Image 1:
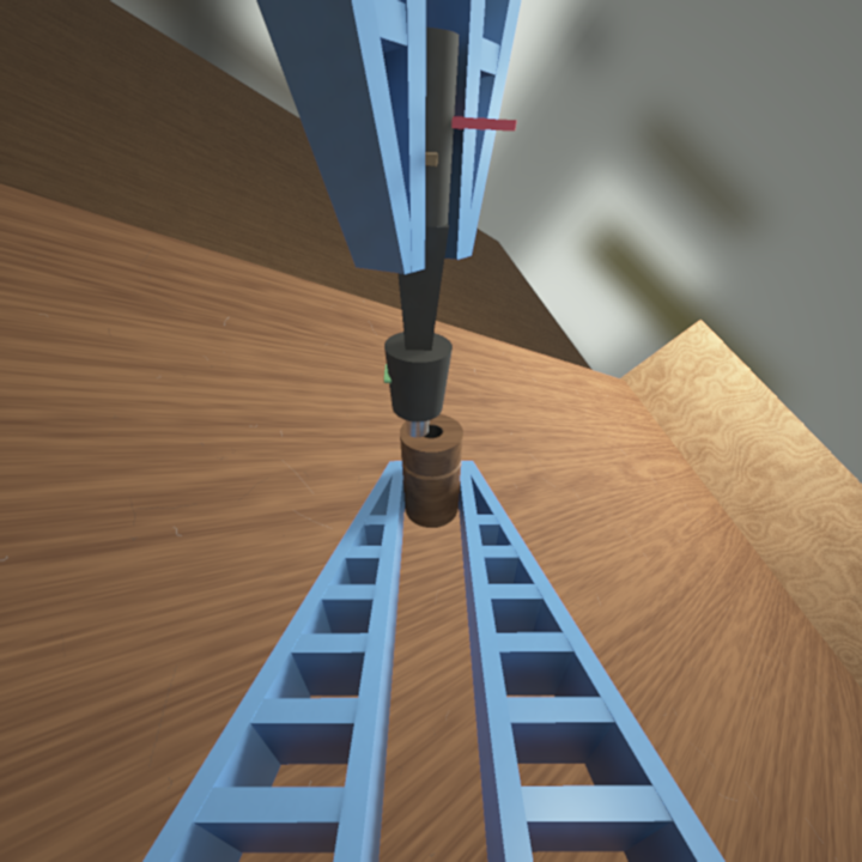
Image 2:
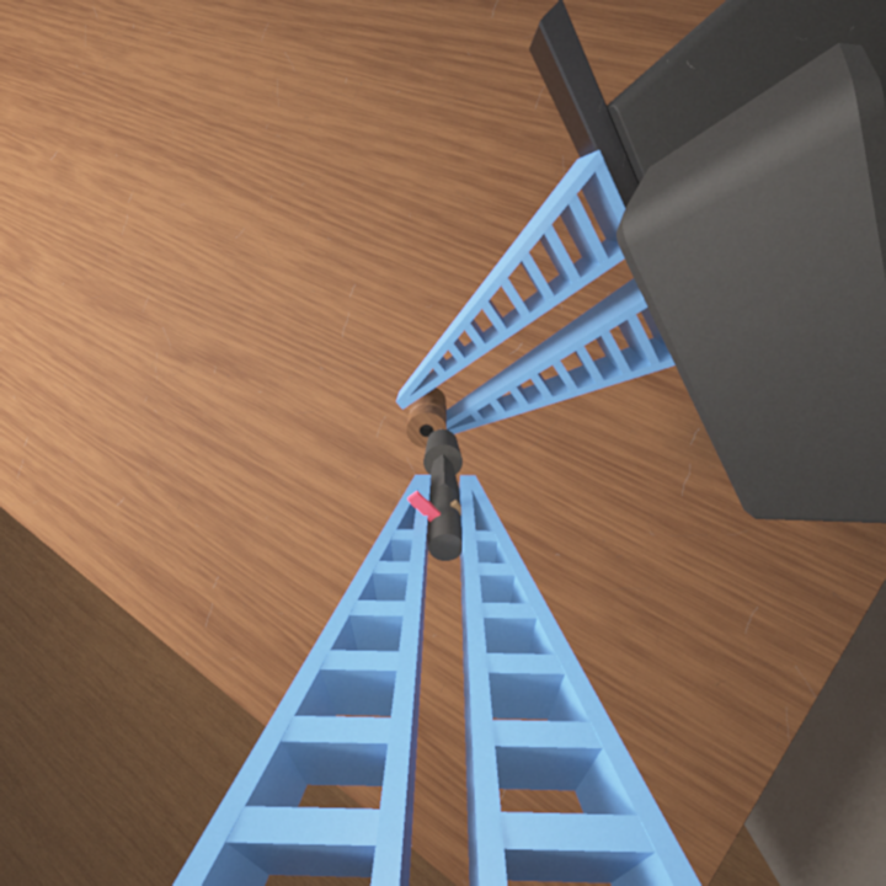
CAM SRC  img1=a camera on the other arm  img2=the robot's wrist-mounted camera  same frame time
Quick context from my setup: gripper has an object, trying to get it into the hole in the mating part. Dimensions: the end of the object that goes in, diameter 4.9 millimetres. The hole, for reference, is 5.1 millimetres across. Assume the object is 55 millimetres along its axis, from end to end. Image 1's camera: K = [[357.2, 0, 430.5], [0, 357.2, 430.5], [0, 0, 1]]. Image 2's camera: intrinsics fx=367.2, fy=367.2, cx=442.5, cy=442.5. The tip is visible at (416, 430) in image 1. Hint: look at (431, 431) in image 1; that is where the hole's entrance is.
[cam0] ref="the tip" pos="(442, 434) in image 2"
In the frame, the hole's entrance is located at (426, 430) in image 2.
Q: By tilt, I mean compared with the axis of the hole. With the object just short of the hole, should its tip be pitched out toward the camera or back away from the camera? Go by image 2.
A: Out toward the camera
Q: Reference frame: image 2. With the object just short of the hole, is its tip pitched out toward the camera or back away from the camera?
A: Back away from the camera
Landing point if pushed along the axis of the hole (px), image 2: (442, 429)
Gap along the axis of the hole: 4 mm
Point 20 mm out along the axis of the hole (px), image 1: (431, 347)
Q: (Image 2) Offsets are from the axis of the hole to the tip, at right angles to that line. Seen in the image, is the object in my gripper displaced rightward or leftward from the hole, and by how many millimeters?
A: Rightward, 6 mm
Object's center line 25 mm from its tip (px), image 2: (443, 472)
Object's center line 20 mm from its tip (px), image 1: (418, 341)
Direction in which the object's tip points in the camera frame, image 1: [-0.04, 0.76, 0.65]
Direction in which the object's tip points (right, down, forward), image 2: [-0.02, -0.45, 0.90]
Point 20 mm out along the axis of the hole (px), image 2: (424, 461)
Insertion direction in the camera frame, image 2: [0.00, -0.50, 0.86]
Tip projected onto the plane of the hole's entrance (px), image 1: (417, 444)
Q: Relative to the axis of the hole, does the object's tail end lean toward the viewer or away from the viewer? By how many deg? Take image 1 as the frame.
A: 3° toward
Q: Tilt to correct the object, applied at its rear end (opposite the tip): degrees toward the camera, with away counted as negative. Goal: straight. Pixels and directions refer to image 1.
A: -3°
